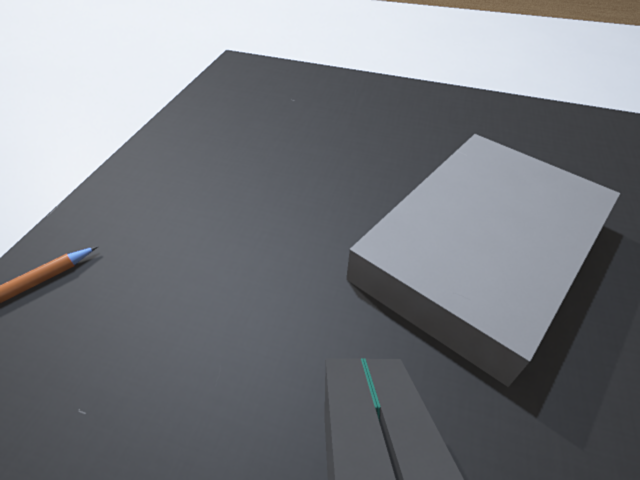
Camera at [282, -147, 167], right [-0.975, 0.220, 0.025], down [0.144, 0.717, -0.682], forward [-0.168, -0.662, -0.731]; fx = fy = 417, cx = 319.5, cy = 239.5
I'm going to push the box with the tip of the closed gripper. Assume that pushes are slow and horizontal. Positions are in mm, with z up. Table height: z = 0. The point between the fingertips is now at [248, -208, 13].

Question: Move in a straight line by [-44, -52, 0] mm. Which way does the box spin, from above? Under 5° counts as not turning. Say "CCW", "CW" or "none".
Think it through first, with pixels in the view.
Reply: The push goes from [362, 388] to [418, 266].
In the view, it goes mostly up.
The center of mass is at [488, 234].
The push's line passes left of the center of mass.
Pushing up, left of the center of mass, turns it clockwise.
Answer: CW

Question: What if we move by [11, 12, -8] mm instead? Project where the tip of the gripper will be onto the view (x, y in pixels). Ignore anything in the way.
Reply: [340, 434]

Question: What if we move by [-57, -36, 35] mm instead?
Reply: [480, 236]

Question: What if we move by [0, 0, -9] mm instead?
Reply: [360, 397]
